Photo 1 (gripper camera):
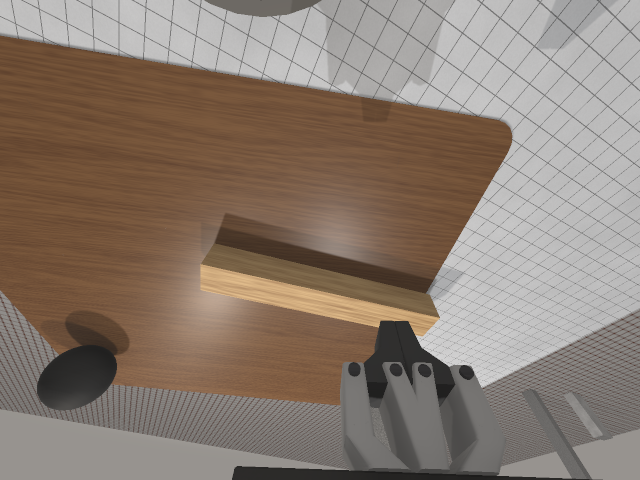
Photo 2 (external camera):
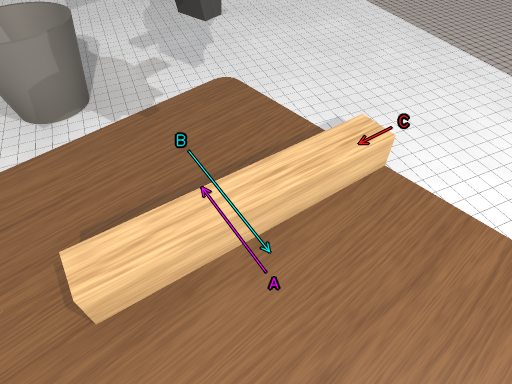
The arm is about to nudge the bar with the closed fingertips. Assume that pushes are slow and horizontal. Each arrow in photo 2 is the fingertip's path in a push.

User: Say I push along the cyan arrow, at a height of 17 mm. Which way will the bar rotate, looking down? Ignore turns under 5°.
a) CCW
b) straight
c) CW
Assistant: a
